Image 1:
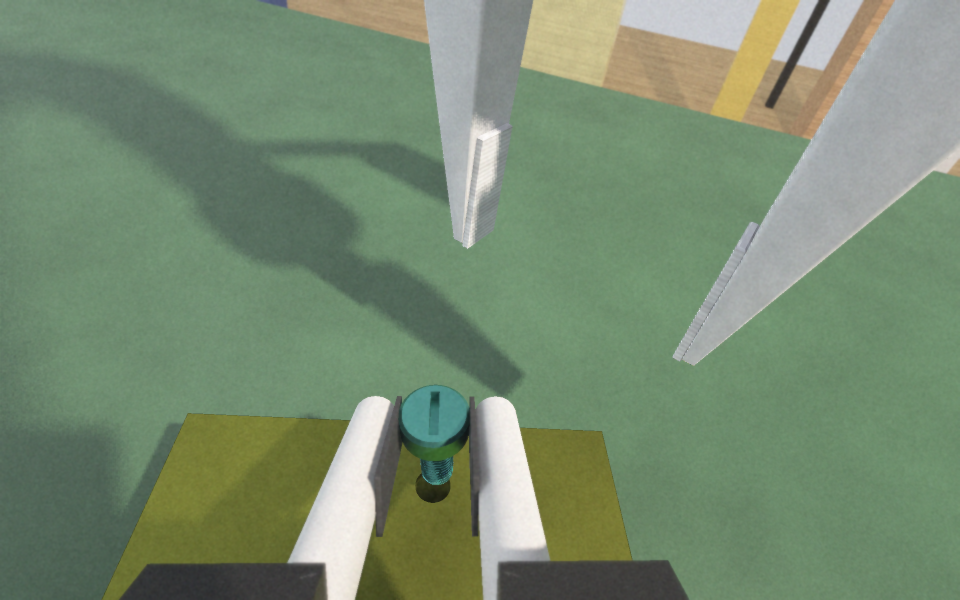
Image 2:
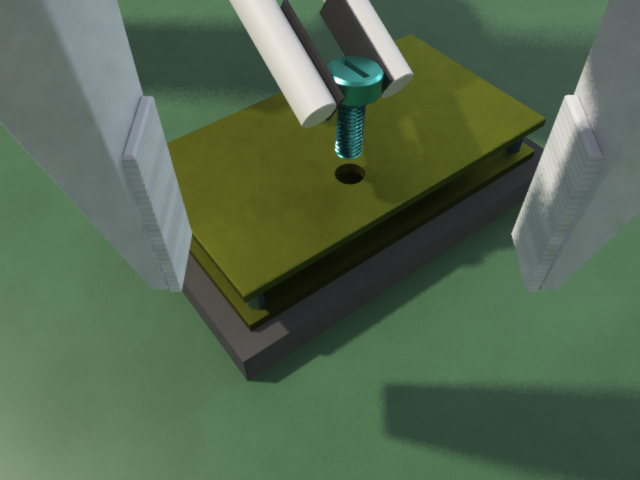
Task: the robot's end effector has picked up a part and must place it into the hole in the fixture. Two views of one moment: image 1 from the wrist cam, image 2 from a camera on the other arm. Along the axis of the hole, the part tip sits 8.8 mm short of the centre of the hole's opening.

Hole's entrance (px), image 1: (433, 485)
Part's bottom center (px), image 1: (437, 470)
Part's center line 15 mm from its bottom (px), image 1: (435, 440)
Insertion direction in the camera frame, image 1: [-0.12, 0.72, 0.68]
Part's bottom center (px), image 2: (348, 152)
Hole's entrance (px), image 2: (349, 173)
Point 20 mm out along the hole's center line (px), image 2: (351, 121)
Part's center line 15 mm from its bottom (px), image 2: (351, 107)
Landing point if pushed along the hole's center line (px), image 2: (347, 173)
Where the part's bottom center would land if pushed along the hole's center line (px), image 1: (435, 486)
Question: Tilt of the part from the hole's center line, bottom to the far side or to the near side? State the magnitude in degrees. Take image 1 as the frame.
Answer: 3° to the far side
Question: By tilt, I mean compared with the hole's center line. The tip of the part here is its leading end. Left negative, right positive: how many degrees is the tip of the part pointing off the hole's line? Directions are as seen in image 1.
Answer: 5°
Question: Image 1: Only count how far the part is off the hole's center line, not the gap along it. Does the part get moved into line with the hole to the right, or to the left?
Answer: left
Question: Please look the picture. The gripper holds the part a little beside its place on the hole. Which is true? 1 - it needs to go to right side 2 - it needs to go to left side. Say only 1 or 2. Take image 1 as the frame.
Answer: 2
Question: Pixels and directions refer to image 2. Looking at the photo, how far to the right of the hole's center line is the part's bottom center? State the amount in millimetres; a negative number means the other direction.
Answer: -0.7
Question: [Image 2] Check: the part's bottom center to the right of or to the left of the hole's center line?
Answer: Left
